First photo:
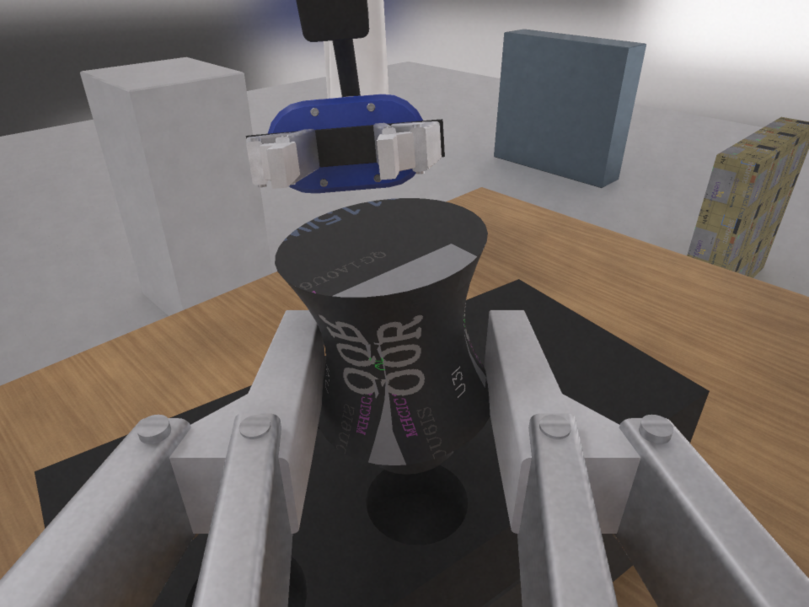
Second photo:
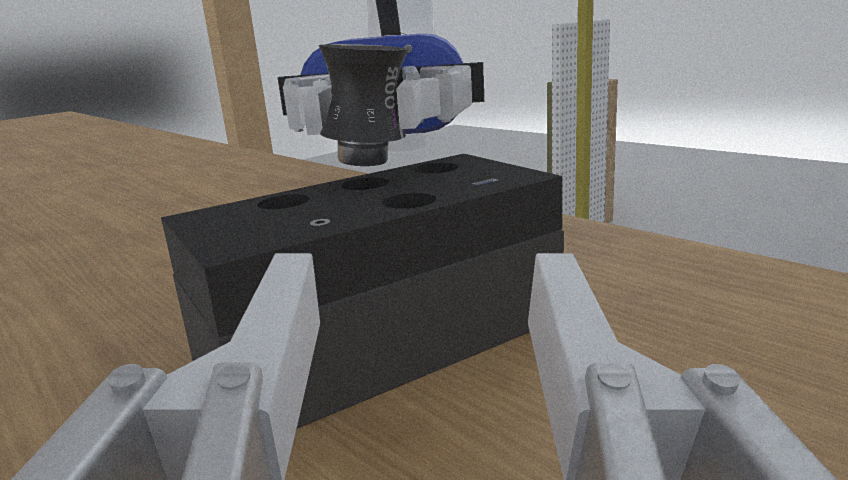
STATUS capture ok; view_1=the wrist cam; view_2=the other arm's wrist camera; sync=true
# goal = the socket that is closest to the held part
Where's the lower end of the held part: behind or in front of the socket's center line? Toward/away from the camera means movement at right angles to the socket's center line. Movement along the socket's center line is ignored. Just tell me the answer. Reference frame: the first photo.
behind

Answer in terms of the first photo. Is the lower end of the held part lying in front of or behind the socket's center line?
behind

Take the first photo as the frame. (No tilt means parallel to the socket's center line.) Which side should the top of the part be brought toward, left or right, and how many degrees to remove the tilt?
Right, 7°

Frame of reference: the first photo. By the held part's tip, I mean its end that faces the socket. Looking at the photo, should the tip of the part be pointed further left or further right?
It should be pointed further left.

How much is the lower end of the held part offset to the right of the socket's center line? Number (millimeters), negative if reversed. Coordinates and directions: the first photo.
-1

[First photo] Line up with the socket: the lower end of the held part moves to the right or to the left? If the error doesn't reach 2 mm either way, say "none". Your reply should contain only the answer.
none

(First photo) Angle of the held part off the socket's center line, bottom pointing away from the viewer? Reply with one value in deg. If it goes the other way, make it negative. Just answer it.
0
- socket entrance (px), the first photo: (416, 499)
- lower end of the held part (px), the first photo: (411, 436)
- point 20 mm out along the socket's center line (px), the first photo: (417, 436)
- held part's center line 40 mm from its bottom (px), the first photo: (387, 285)
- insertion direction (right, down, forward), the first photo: [0.00, 0.85, 0.53]
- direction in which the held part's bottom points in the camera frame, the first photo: [0.12, 0.84, 0.53]
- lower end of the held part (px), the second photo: (362, 160)
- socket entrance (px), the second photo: (365, 183)
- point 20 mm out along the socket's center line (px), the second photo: (360, 141)
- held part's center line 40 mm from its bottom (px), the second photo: (363, 70)
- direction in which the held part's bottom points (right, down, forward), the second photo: [-0.04, 0.94, 0.35]
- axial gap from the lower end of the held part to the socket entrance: 13 mm
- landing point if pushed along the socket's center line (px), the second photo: (365, 187)
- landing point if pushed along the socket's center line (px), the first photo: (410, 474)

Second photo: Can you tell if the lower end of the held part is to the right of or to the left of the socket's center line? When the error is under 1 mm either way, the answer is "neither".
neither
